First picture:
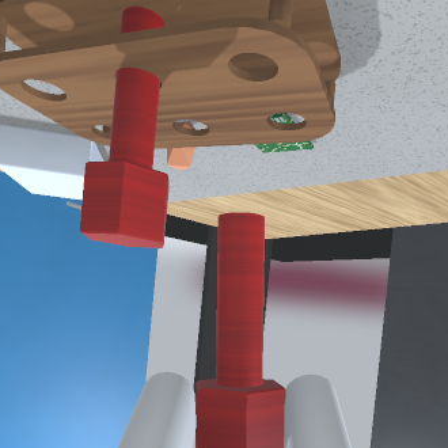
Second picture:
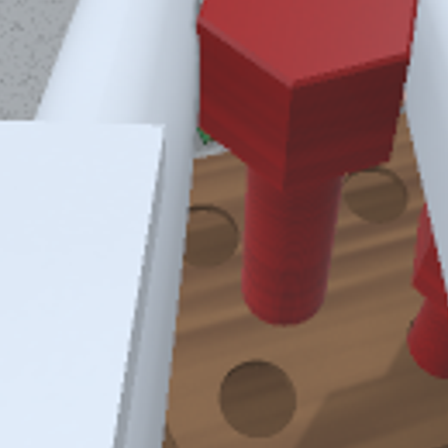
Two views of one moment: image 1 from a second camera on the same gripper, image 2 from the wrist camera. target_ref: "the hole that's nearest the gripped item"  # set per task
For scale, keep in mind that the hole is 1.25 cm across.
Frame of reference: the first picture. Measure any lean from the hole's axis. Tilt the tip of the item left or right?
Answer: Right
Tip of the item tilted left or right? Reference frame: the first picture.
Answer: Left
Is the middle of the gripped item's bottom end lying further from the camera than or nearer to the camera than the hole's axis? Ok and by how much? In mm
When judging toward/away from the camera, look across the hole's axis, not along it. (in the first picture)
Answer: 0 mm
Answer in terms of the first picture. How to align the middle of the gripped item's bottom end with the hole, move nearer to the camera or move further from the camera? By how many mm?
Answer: 0 mm
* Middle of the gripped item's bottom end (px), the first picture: [241, 217]
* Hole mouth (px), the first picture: [253, 67]
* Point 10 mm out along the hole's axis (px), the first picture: [249, 108]
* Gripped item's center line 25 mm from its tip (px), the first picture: [240, 318]
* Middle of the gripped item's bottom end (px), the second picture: [283, 286]
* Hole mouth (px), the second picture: [257, 398]
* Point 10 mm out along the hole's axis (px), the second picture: [265, 371]
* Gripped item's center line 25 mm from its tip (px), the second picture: [294, 184]
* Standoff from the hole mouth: 37 mm
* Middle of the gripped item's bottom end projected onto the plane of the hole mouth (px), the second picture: [253, 398]
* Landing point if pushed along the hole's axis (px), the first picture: [255, 68]
